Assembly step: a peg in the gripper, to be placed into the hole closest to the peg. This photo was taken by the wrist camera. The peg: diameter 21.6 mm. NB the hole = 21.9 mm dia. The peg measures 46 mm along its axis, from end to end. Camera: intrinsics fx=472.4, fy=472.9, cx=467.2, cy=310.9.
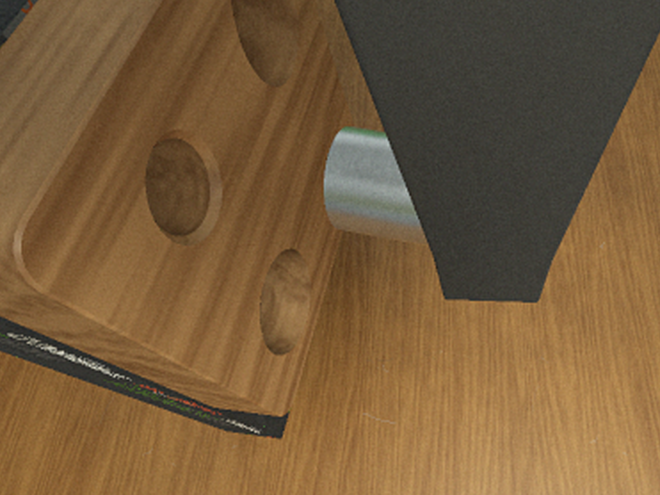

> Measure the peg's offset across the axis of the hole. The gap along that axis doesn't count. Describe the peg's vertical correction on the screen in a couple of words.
Move it down
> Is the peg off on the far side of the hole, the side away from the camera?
No
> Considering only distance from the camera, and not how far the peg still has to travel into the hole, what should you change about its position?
Move it farther from the camera
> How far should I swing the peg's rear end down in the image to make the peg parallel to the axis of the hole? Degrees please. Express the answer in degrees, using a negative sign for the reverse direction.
-4
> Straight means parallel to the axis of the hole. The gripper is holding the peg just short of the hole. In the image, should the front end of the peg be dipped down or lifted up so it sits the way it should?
down
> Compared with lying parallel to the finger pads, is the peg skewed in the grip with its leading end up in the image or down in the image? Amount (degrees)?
10 degrees up
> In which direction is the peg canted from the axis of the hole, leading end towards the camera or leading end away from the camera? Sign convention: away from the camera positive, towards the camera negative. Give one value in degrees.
+3
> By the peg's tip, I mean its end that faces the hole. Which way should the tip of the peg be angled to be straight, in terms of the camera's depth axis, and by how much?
Toward the camera, 3°
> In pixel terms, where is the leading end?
(346, 179)
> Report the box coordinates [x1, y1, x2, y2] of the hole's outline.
[152, 139, 217, 236]
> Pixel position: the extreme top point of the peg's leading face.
(352, 126)
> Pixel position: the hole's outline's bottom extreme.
(189, 237)
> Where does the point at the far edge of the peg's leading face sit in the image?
(364, 182)
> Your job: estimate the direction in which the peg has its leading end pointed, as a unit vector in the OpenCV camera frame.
[-0.97, -0.20, 0.11]
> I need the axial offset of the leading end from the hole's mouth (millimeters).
38.4
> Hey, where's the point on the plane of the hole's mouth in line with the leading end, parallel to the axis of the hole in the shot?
(177, 163)
